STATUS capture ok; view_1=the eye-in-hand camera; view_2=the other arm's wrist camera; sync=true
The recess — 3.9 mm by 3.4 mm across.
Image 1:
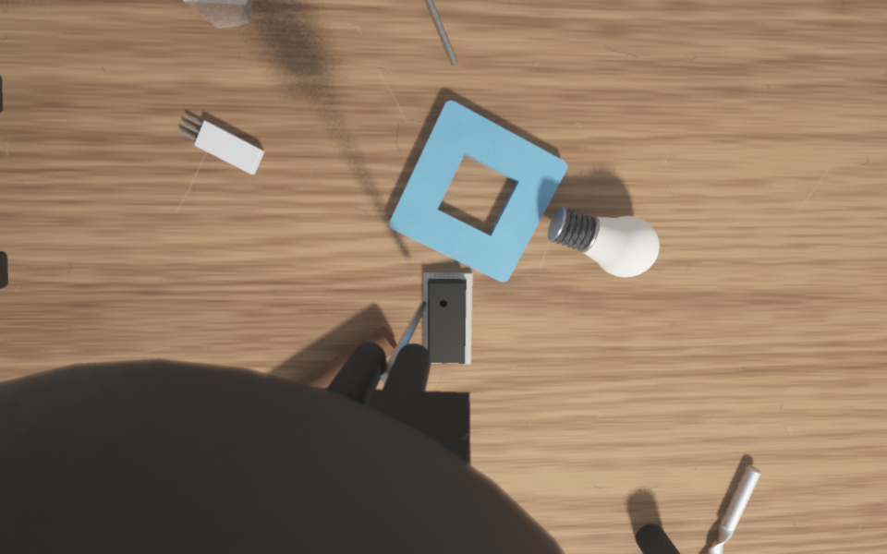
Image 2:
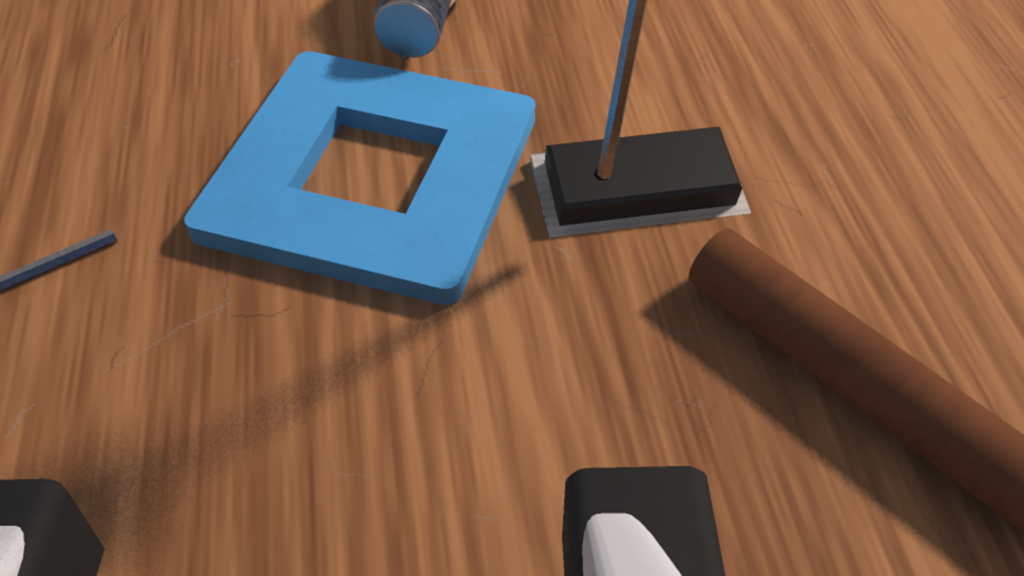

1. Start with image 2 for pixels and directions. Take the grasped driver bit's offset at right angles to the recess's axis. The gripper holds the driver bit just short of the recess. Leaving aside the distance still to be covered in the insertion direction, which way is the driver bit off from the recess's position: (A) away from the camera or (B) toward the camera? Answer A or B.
B
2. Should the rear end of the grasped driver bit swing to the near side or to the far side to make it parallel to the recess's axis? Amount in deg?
2° to the far side
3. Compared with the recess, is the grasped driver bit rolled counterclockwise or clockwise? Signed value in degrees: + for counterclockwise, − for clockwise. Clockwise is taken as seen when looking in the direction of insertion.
0
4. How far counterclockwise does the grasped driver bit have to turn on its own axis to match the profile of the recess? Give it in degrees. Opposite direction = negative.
0
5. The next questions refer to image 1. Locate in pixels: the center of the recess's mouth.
(443, 303)
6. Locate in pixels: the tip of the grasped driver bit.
(423, 304)
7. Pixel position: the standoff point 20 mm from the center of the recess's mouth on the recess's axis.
(440, 315)
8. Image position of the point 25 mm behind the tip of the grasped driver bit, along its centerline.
(415, 320)
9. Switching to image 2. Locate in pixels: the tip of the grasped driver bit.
(604, 173)
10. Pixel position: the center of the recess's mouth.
(601, 174)
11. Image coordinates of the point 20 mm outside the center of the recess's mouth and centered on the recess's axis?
(612, 112)
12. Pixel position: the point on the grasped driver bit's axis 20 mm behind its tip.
(617, 109)
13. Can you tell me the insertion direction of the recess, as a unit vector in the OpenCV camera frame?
[-0.03, 0.52, 0.85]
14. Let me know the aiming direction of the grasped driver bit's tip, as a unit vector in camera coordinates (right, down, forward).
[-0.04, 0.49, 0.87]
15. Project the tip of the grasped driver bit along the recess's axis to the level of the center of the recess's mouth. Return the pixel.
(599, 205)
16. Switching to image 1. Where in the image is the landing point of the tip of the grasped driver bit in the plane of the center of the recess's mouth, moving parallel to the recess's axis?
(425, 298)
